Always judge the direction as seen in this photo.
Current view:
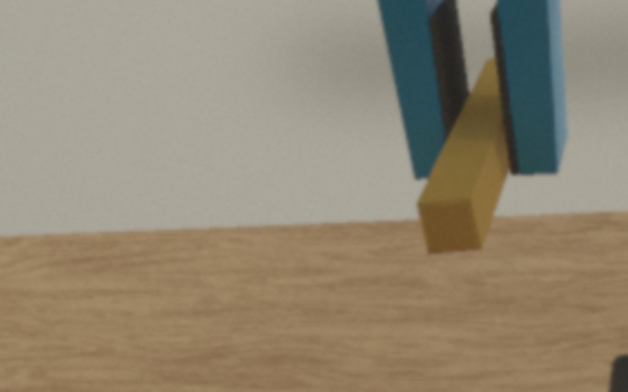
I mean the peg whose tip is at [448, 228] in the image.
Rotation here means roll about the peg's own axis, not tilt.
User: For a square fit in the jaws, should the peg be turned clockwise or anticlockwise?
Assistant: clockwise
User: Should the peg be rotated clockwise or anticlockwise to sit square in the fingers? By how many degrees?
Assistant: clockwise, 5°
